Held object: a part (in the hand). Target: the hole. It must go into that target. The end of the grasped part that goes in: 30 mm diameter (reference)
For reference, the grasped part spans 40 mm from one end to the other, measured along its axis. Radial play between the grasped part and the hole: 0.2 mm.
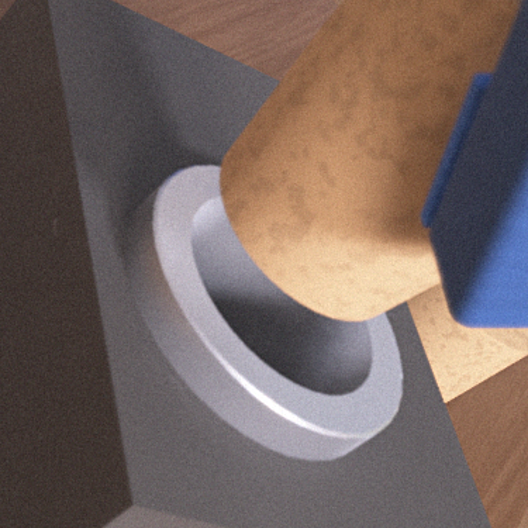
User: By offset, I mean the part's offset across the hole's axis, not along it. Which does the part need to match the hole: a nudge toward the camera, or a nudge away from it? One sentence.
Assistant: It needs a nudge away from the camera.
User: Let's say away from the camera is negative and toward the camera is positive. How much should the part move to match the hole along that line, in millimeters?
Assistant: -12 mm
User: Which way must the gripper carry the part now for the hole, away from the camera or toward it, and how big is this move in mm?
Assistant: Away from the camera, 12 mm.
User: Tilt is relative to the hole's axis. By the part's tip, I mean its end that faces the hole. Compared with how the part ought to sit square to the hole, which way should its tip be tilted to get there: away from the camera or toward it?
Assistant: Toward it
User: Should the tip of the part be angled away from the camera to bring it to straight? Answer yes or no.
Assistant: no
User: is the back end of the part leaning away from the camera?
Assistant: no
